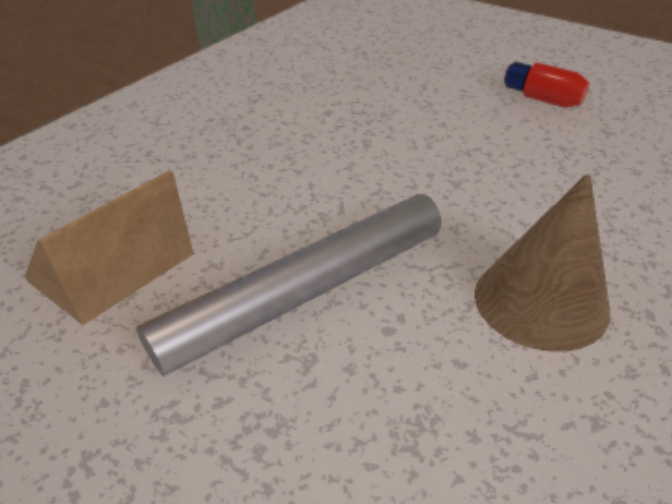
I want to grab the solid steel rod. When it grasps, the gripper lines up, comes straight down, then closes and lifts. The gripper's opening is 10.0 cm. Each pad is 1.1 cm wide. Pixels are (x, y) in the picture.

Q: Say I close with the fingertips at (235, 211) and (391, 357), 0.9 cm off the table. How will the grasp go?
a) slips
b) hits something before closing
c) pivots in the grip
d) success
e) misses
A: d
